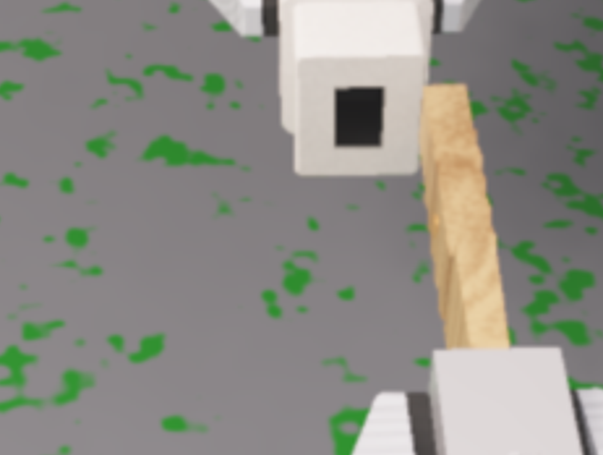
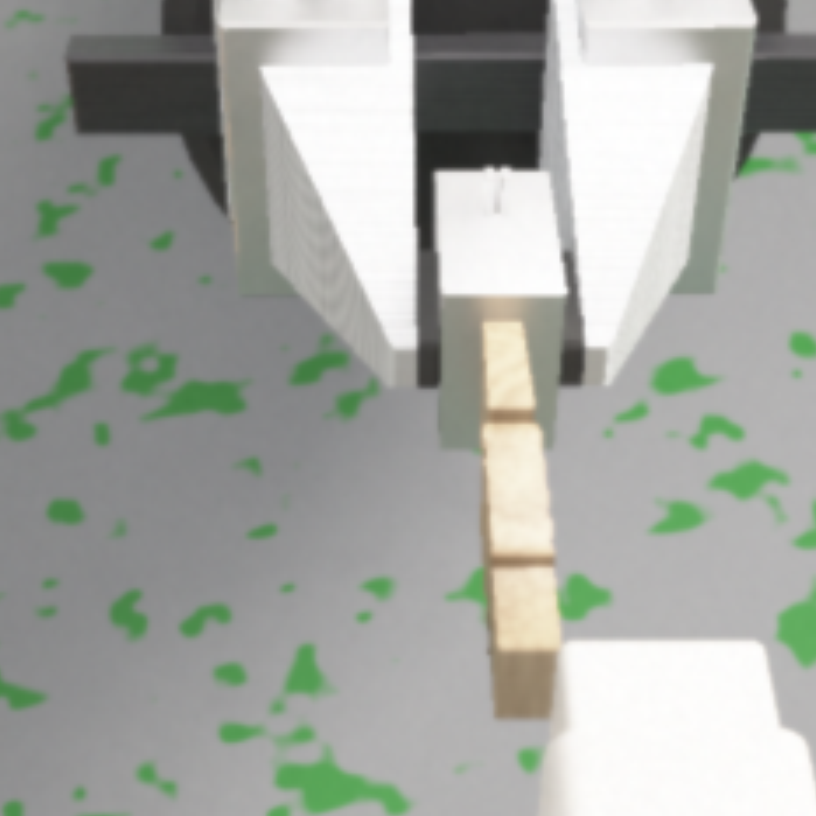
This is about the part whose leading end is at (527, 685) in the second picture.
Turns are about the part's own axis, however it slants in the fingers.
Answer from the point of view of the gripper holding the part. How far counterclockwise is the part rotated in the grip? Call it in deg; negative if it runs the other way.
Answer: 0
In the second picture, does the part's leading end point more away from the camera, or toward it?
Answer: Toward
